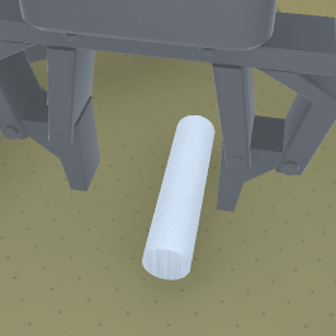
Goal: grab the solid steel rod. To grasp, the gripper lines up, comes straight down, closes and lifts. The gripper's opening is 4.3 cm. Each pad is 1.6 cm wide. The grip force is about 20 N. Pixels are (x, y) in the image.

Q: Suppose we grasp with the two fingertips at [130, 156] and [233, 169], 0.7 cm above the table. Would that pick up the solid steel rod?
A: Yes
